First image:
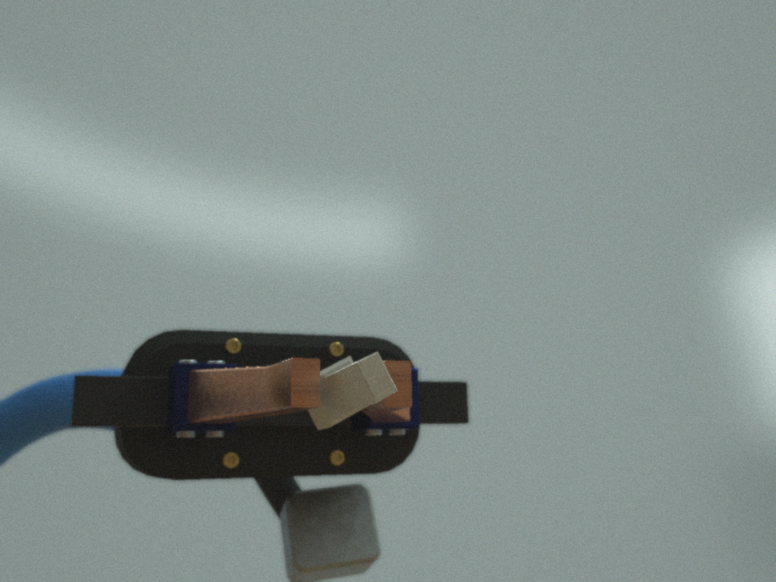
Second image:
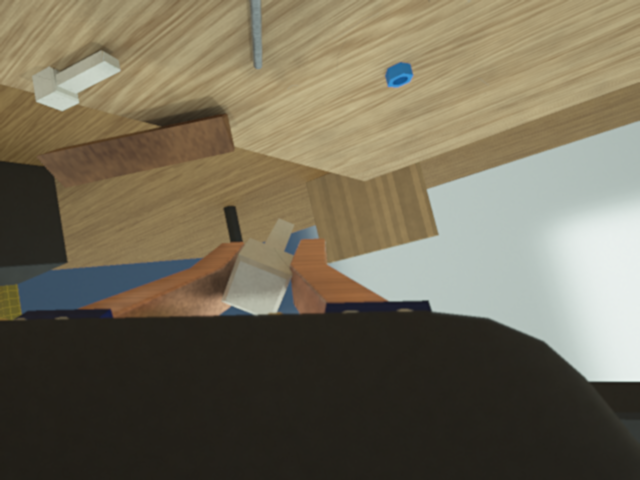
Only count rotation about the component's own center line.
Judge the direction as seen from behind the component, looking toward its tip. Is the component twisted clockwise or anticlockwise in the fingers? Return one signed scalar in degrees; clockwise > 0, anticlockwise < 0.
27.4
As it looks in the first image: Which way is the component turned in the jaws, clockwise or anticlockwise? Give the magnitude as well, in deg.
27.4 degrees anticlockwise
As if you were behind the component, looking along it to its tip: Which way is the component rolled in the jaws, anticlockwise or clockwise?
clockwise
